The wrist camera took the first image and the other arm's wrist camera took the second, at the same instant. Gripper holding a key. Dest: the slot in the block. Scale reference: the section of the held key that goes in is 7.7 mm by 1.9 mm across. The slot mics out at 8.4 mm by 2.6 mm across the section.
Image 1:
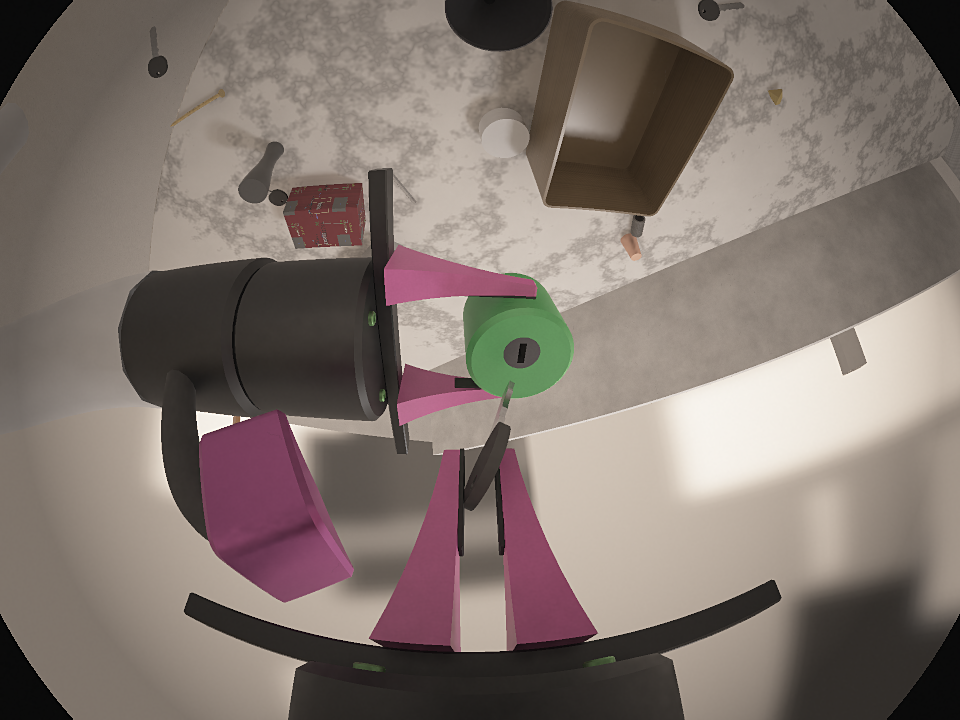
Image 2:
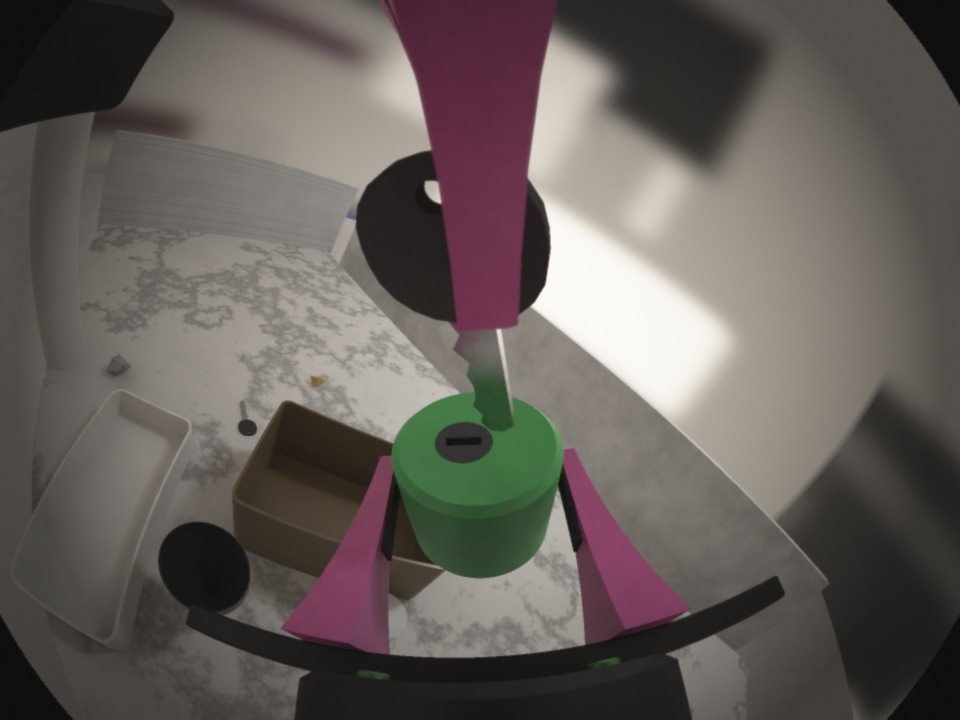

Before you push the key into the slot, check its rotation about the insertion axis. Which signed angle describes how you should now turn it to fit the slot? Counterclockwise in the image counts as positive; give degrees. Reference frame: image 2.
+17.5°
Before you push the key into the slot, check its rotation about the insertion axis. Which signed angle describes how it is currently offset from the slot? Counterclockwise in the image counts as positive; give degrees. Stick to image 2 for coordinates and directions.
-17.5°
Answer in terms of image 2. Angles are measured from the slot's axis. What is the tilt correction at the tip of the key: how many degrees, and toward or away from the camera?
18.0° toward the camera
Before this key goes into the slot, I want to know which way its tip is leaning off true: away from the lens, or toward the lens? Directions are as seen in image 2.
Away from the lens
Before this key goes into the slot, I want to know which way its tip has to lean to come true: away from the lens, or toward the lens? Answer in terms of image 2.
Toward the lens
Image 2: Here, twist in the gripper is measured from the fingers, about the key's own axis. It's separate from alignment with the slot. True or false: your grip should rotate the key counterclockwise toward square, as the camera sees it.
True
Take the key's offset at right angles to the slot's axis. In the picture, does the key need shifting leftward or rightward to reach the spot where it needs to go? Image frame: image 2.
It needs shifting leftward.
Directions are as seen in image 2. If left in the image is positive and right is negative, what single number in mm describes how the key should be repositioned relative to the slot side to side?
+8 mm
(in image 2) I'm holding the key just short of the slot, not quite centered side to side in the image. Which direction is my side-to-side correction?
Leftward.
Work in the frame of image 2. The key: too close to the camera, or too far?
Too close
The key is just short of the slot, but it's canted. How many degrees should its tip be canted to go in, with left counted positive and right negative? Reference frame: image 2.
+8.4°
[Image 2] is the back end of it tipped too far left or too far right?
left
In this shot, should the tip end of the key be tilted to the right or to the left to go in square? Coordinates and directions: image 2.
It should be tilted to the left.
